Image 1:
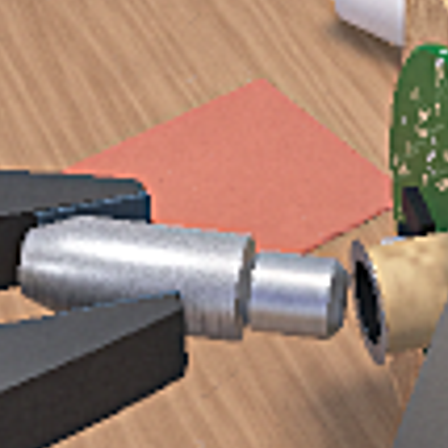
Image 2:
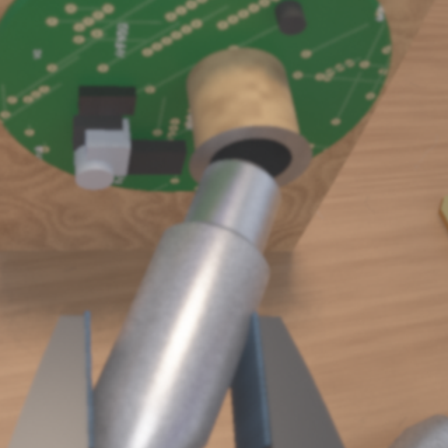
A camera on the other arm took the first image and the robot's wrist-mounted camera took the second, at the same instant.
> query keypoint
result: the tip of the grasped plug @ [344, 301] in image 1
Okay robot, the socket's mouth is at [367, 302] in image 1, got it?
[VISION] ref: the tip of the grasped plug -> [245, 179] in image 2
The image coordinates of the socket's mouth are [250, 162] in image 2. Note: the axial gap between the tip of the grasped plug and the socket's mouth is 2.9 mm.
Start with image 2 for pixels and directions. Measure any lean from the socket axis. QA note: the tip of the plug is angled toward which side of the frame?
Right
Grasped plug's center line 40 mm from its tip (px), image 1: [64, 267]
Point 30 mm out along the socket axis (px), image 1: [154, 343]
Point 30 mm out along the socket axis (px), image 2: [278, 361]
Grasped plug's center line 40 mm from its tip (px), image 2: [142, 435]
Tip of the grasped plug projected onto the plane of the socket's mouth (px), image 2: [242, 161]
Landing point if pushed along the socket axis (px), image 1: [365, 297]
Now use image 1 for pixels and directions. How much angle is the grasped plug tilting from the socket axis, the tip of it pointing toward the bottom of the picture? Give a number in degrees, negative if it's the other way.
+18
